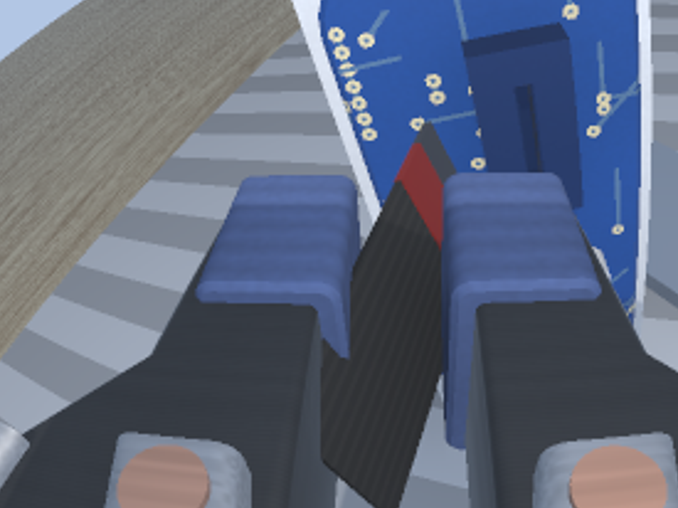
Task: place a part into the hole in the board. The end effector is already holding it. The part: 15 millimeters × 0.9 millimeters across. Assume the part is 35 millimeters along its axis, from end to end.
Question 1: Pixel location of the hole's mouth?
[531, 140]

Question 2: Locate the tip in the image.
[456, 178]

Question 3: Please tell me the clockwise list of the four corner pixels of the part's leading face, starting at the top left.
[422, 123], [430, 120], [485, 228], [478, 229]

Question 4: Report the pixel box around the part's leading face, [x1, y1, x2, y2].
[422, 120, 485, 229]

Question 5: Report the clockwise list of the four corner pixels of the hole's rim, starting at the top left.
[516, 89], [530, 86], [543, 185], [530, 188]

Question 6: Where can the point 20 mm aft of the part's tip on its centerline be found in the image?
[402, 320]

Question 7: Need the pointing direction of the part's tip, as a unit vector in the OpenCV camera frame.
[0.27, -0.63, 0.73]

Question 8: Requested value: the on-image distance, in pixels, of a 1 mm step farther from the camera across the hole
6.3

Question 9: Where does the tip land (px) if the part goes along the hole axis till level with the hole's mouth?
[448, 121]

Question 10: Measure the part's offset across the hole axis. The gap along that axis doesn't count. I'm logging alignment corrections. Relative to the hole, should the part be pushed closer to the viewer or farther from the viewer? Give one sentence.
It should be pushed farther from the viewer.

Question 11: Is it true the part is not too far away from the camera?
Yes

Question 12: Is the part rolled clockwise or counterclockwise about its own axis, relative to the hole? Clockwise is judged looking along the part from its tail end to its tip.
Counterclockwise

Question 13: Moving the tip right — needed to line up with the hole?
Yes

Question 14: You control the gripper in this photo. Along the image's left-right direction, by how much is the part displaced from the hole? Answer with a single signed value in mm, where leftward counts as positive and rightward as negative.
+9.6 mm

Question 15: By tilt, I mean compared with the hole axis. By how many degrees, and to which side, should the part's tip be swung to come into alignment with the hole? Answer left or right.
17.0 degrees, left

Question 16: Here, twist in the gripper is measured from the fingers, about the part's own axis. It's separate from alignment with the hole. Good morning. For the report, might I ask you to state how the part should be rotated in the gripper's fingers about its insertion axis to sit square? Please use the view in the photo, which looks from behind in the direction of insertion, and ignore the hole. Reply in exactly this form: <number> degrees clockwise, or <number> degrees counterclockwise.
26.2 degrees clockwise

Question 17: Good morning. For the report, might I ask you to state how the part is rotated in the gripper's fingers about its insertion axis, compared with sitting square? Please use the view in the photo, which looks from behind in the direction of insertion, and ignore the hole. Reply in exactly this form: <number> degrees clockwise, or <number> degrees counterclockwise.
26.2 degrees counterclockwise
